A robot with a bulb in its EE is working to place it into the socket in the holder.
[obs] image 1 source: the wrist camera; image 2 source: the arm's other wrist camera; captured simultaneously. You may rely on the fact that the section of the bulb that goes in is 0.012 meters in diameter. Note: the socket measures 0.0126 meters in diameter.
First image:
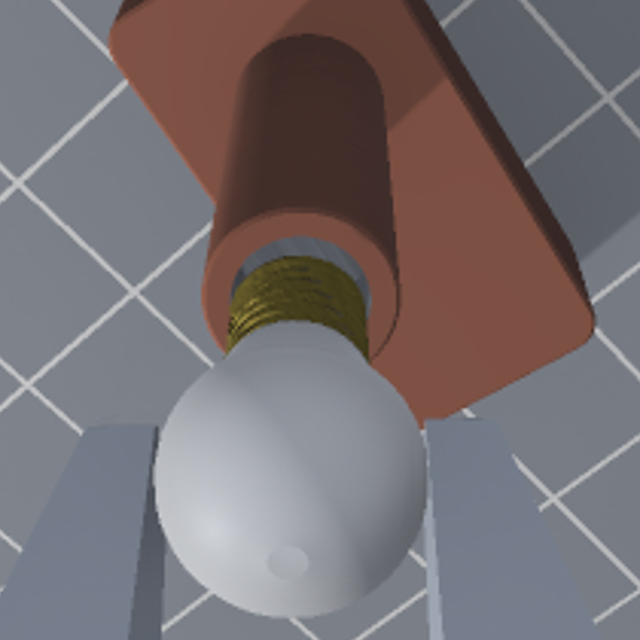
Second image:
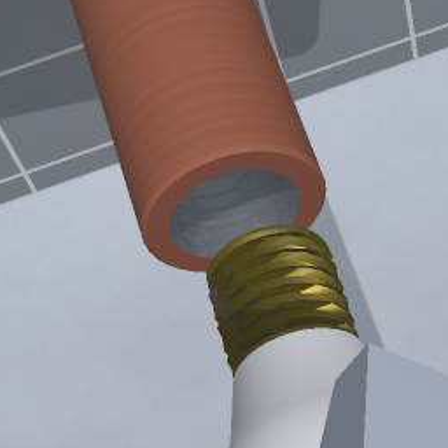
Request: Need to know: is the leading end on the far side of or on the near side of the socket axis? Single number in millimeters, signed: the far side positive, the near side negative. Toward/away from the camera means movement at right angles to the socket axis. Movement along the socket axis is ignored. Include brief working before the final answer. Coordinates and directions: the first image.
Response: The first image: leading end at (298, 313), socket at (300, 301)
The second image: leading end at (267, 264), socket at (235, 214)
Let g be the gap along the axis, d the offset away from the first image's camera, and s the offset to the right in the first image
s ≈ -0.1 mm
In the first image it looks 1.1 mm out along the axis: 0.43 g + 0.9 d = 1.1
In the second image it looks 5.2 mm out along the axis: 0.8 g - 0.42 d + 0.43 s = 5.2
Solving: g = 5.8 mm, d = -1.5 mm
Final answer: -1.5
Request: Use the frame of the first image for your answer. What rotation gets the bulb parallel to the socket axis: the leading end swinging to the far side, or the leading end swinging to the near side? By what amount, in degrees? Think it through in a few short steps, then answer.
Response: Leading end at (298, 313)
30 mm back along its center line: (289, 521)
If it were straight, that would be at (290, 505)
The difference has a component of 16.8 px to the far side
At about 12.11 px/mm, that's 16.8 / 12.11 = 1.4 mm
Its back end leans asin(1.4 / 30) = 3° that way, so its leading end points to the near side
Final answer: 3° to the far side
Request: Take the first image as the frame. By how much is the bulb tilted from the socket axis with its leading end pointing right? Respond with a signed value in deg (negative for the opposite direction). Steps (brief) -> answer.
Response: Leading end at (298, 313)
30 mm back along its center line: (289, 521)
If it were straight, that would be at (290, 505)
The difference has a component of 0.4 px left
At about 14.43 px/mm, that's 0.4 / 14.43 = 0.0 mm
Its back end leans asin(0.0 / 30) = 0° that way
Final answer: 0
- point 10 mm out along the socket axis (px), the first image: (298, 353)
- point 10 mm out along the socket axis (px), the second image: (265, 299)
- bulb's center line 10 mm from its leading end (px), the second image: (294, 351)
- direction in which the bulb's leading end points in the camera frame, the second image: [-0.26, -0.81, 0.52]
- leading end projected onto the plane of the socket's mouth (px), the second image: (250, 216)
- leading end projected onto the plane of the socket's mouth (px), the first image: (300, 285)
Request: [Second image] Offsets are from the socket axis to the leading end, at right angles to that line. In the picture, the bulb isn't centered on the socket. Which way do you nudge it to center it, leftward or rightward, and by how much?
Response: Leftward, 1.2 mm
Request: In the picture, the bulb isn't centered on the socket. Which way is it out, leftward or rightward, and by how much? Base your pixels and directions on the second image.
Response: Rightward, 1.2 mm
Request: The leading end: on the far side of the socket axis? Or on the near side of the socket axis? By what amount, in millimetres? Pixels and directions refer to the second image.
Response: 1.0 mm to the far side
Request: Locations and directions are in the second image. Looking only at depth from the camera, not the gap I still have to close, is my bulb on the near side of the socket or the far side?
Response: It's on the far side.
